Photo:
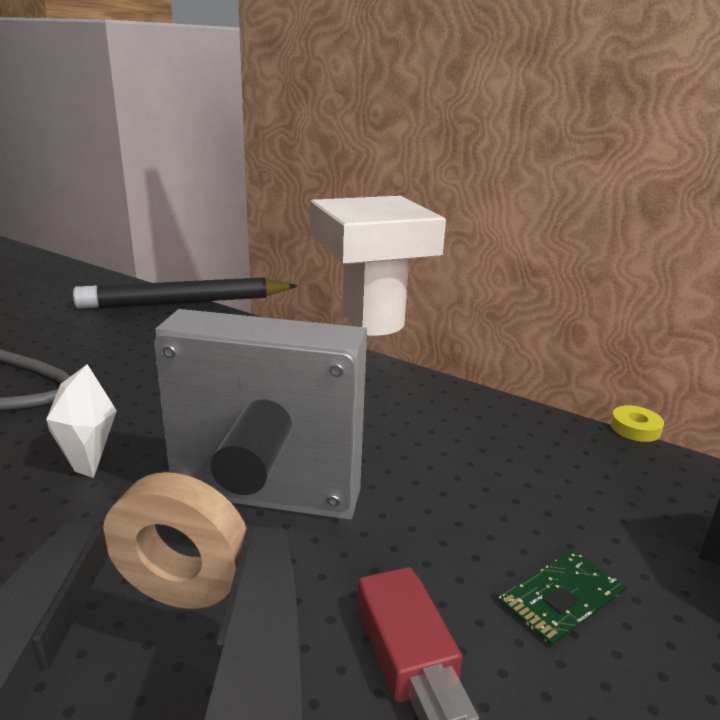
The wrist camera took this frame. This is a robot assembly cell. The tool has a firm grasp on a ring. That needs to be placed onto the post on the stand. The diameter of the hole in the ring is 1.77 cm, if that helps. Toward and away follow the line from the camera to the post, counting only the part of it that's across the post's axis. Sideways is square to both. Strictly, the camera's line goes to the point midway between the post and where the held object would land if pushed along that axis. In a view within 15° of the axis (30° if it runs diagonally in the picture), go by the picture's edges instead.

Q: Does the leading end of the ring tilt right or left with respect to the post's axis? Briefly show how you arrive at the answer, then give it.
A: Leading end at (185, 529)
10 mm back along its center line: (166, 556)
If it were straight, that would be at (168, 557)
The difference has a component of 2.6 px left
At about 4.16 px/mm, that's 2.6 / 4.16 = 0.6 mm
Its rear end leans asin(0.6 / 10) = 3° that way, so its leading end points right
So: right
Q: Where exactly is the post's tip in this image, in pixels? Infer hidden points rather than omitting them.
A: (238, 471)
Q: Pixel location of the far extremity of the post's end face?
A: (226, 490)
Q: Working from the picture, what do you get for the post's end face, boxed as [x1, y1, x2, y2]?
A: [210, 446, 266, 495]
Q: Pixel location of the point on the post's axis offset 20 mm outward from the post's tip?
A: (213, 514)
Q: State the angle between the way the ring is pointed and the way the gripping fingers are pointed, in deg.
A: 13
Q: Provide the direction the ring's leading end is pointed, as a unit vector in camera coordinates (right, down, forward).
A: [0.24, -0.42, 0.88]
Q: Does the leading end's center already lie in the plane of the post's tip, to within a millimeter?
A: no
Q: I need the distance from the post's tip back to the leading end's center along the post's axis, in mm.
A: 27.2
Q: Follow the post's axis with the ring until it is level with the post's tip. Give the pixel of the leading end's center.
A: (223, 468)
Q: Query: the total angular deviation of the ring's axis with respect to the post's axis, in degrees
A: 4
